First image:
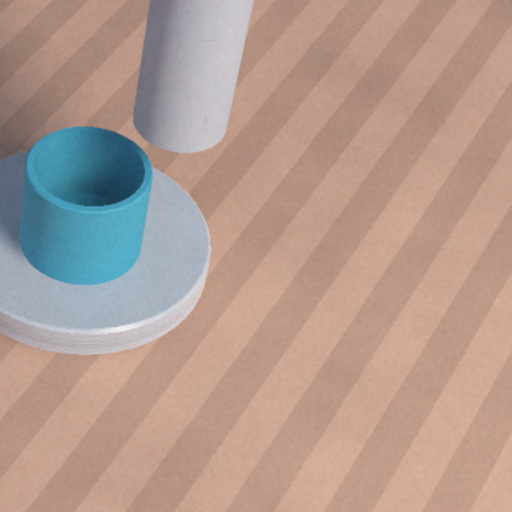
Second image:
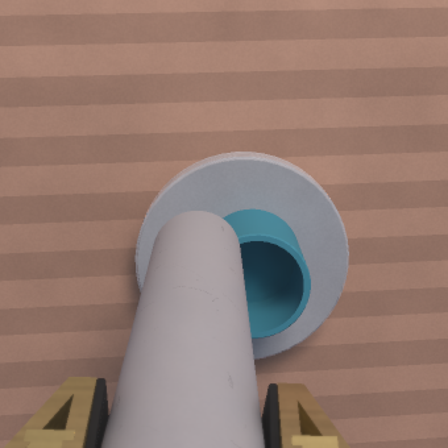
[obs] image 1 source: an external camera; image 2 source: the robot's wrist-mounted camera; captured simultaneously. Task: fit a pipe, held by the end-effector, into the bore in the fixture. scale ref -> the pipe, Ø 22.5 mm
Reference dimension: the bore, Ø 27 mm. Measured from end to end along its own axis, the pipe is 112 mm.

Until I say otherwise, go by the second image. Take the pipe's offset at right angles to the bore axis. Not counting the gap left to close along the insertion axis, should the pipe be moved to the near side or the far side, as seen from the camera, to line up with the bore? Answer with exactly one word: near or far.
far

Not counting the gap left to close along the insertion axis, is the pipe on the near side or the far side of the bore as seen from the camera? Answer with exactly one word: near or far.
near

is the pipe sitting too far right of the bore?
no

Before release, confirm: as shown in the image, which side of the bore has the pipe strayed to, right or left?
Left

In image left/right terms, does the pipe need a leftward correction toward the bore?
No
